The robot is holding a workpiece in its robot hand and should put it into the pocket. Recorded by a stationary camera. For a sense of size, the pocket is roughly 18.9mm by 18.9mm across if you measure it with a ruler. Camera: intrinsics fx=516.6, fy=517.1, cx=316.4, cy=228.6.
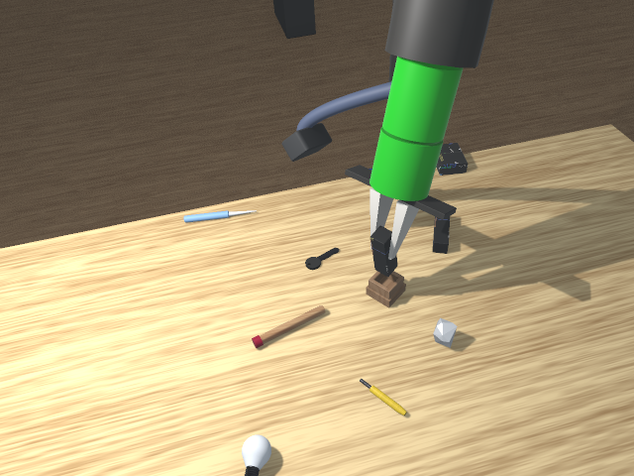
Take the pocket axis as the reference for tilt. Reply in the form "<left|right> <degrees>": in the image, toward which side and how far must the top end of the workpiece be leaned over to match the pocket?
right 6

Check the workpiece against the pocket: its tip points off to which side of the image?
Right

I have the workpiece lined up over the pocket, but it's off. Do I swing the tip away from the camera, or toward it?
Toward the camera.
